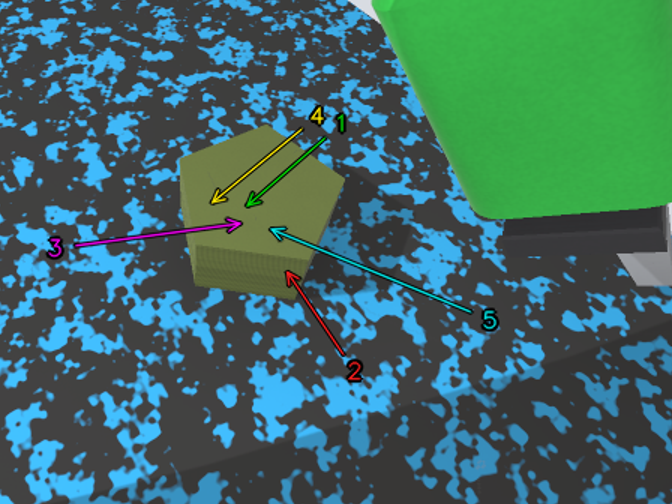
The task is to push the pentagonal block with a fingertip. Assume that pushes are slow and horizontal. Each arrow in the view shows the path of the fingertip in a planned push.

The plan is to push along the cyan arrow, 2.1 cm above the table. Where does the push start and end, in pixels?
From (470, 312) to (271, 229)

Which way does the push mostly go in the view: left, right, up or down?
left

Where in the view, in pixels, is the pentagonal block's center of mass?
(254, 213)

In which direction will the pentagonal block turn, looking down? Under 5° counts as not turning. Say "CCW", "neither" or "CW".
CW
